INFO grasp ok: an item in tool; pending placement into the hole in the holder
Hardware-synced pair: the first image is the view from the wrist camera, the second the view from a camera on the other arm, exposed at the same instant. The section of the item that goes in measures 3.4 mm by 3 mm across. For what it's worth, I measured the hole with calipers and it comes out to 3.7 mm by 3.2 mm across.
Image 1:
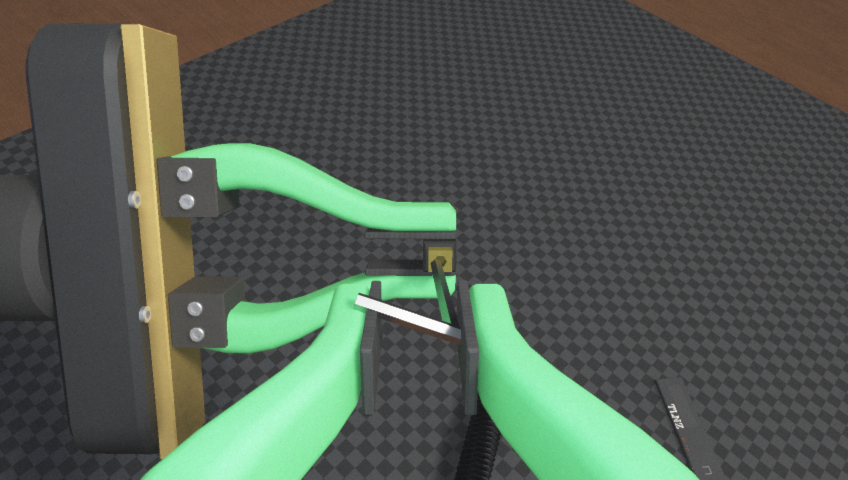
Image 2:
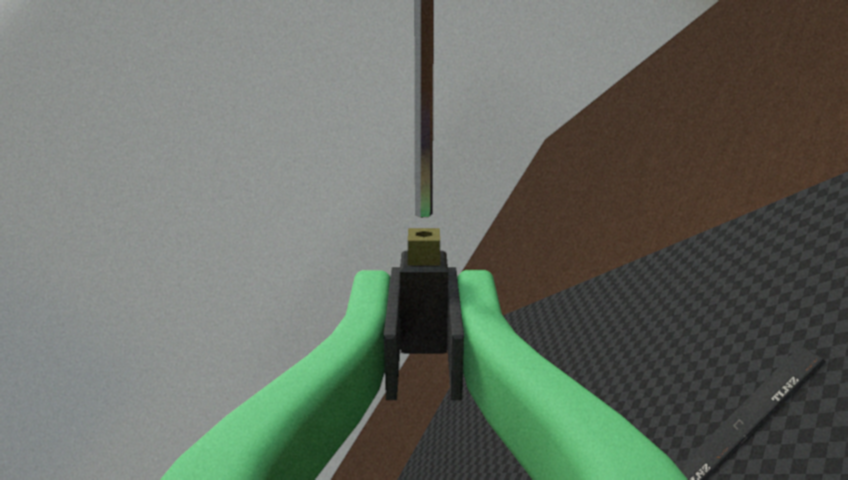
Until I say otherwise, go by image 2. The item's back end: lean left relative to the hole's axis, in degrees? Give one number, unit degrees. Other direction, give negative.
-0.1

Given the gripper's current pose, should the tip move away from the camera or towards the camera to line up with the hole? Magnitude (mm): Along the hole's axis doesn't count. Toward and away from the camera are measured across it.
Away, 1.3 mm

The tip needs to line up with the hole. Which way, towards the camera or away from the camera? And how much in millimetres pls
Away, 1.3 mm

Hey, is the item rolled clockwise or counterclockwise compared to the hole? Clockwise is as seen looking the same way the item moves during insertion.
Clockwise

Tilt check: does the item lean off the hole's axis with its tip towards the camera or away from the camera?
Towards

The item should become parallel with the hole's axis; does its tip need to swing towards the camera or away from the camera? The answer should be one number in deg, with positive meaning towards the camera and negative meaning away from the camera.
-1.8
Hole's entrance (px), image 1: (440, 261)
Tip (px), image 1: (436, 264)
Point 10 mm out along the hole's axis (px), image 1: (441, 270)
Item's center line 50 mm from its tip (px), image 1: (450, 324)
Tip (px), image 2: (423, 215)
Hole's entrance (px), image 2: (424, 234)
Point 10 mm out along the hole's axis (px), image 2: (424, 183)
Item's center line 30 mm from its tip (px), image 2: (424, 48)
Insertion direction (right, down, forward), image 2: [0.00, 0.94, 0.35]
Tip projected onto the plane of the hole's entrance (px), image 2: (423, 236)
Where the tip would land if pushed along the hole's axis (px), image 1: (435, 261)
